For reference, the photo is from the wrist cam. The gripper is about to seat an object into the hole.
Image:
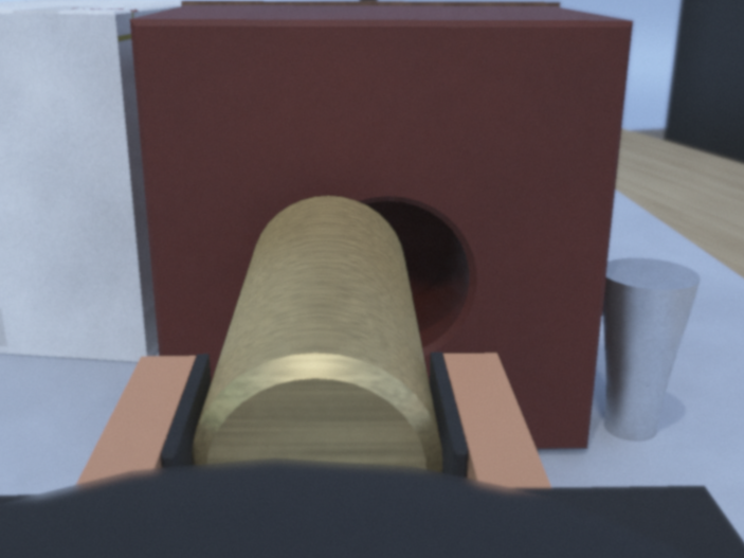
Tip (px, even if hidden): (329, 266)
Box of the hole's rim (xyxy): [304, 203, 470, 358]
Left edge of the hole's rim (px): (304, 288)
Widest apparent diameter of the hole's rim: 167 px
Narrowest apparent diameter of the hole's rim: 155 px
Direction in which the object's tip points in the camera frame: [-0.02, -0.34, 0.94]
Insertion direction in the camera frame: [-0.03, -0.34, 0.94]
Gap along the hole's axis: 7 mm
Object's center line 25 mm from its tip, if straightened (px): (327, 316)
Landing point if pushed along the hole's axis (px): (329, 255)
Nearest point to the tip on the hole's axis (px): (389, 295)
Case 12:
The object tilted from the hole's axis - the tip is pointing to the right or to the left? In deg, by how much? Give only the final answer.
0.5 deg right
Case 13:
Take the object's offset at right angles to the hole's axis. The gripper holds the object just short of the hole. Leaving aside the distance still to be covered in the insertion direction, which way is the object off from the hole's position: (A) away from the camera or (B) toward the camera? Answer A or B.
B
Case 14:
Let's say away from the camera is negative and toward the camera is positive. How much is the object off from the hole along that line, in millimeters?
+7 mm
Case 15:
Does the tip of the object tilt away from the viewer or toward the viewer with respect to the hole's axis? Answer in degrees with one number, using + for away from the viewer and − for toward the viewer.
0.0
